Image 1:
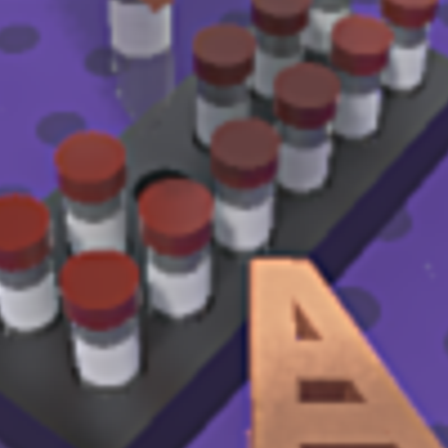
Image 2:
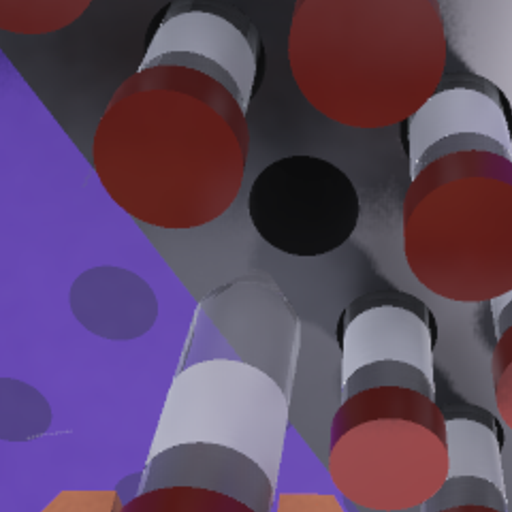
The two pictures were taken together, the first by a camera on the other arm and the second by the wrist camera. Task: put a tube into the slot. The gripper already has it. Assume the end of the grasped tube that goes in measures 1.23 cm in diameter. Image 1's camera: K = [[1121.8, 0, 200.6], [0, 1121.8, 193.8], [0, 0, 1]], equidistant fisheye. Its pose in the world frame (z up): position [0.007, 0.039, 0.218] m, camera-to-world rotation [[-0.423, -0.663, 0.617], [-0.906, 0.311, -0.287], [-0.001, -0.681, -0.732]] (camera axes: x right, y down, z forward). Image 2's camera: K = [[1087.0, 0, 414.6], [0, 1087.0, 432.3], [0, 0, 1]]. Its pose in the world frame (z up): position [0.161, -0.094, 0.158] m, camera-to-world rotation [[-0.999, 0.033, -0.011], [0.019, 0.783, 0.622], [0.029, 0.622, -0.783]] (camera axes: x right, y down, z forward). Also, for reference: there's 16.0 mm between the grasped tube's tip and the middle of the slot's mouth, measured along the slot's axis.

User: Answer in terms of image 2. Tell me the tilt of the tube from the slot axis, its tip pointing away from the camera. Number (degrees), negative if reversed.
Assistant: -1
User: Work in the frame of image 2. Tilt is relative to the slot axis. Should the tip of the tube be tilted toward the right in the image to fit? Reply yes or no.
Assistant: no
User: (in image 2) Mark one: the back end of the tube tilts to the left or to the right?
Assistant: left
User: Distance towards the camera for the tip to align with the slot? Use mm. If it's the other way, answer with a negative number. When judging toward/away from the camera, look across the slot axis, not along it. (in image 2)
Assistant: 2.4
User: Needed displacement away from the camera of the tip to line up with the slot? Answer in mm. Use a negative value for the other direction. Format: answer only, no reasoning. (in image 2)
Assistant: -2.4
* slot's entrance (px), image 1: (163, 191)
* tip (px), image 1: (147, 130)
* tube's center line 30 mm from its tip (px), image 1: (140, 23)
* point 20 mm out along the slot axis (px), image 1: (161, 129)
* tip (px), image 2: (259, 279)
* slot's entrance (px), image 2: (304, 207)
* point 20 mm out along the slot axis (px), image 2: (295, 285)
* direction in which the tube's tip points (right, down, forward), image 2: [0.01, -0.62, 0.78]
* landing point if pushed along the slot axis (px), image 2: (269, 218)
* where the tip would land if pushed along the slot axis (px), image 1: (150, 179)
